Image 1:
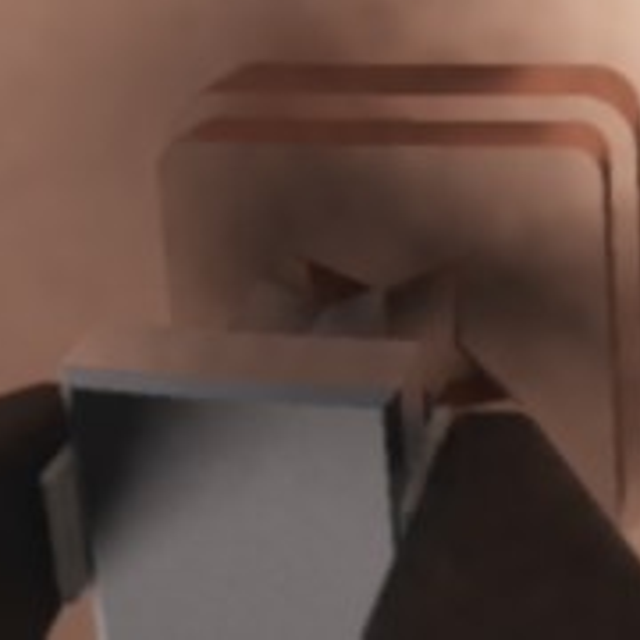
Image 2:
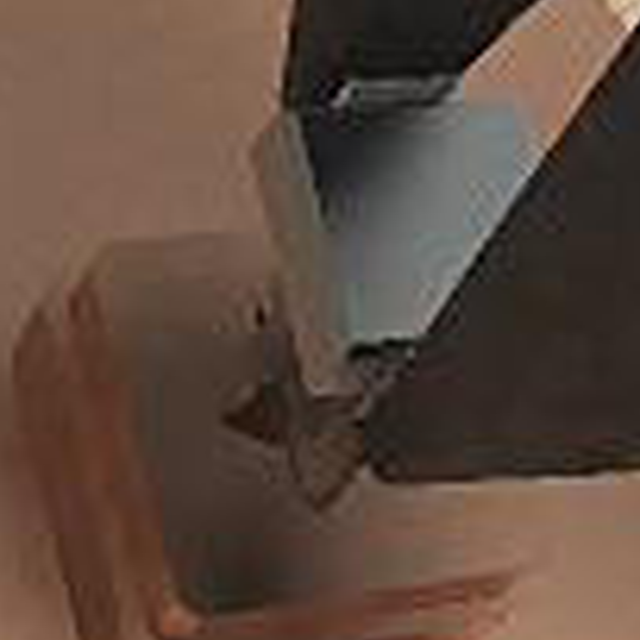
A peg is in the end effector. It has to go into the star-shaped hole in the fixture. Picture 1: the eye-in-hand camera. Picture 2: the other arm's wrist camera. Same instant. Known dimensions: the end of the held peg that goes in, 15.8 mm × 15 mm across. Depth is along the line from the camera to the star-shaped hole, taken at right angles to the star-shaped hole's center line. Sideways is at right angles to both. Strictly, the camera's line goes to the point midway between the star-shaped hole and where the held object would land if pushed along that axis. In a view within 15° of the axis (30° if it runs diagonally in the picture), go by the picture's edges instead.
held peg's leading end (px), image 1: [329, 362]
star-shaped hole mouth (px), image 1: [386, 365]
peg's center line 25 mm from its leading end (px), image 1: [250, 512]
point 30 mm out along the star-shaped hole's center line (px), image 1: [286, 548]
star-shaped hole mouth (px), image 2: [325, 403]
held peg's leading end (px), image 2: [316, 355]
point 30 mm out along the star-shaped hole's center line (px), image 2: [456, 251]
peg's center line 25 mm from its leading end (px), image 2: [421, 236]
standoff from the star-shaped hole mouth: 0.0005 m
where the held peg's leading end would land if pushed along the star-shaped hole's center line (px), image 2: [315, 357]
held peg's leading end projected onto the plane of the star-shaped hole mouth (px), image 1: [330, 359]

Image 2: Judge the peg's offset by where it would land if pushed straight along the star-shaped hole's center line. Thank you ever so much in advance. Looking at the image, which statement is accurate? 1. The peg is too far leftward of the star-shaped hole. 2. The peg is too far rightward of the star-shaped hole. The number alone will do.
1

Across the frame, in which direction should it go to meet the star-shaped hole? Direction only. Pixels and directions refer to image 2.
right

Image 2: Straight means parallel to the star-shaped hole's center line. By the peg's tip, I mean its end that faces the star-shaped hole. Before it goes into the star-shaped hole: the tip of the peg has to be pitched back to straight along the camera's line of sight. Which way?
Toward the lens

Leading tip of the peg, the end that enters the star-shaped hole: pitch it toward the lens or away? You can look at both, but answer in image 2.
Toward the lens

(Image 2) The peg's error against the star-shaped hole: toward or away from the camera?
Away

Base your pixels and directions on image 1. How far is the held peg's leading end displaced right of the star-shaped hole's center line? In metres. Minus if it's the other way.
-0.0038

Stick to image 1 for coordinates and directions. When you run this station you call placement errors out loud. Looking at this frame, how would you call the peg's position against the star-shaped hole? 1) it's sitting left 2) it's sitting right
1
